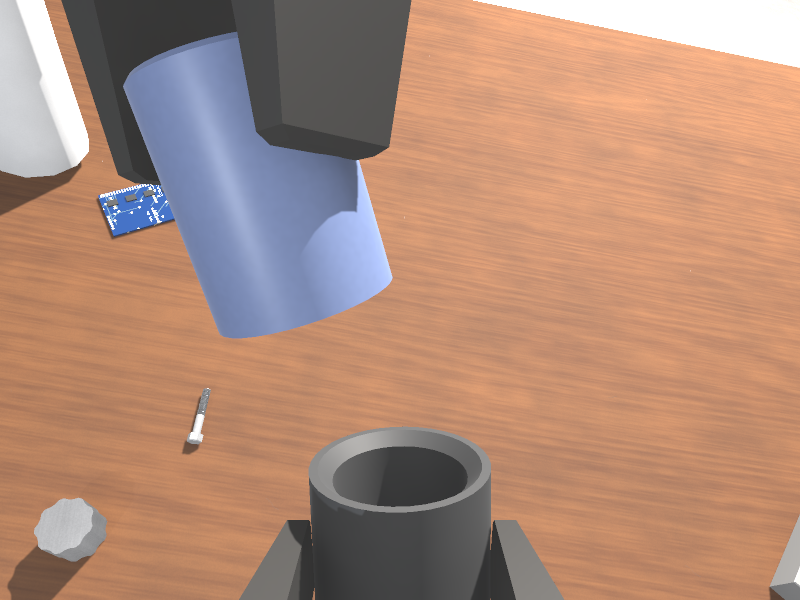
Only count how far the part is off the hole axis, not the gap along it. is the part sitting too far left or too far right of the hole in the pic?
too far left
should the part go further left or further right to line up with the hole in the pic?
further right
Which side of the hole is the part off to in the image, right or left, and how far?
Left, 11 mm
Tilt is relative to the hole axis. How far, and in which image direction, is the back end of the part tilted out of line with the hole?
15° to the left
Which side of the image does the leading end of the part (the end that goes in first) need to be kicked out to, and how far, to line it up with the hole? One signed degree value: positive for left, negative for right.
15°
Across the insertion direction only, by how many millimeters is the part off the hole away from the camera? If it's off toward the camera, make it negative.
-16 mm
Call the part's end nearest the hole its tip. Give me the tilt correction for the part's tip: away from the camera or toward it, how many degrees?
Toward the camera, 5°
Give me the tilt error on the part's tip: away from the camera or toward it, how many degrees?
Away from the camera, 5°
